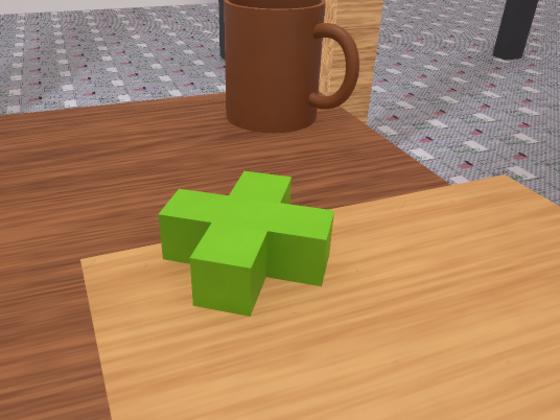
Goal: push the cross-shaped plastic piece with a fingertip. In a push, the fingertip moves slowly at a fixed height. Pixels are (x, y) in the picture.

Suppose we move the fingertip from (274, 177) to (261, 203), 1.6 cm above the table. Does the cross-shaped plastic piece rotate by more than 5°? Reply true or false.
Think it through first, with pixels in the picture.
In the picture, it goes mostly down.
The center of mass is at (246, 235).
The push's line passes through the center of mass.
Pushing down, through the center of mass, slides it with almost no turn.
Answer: false
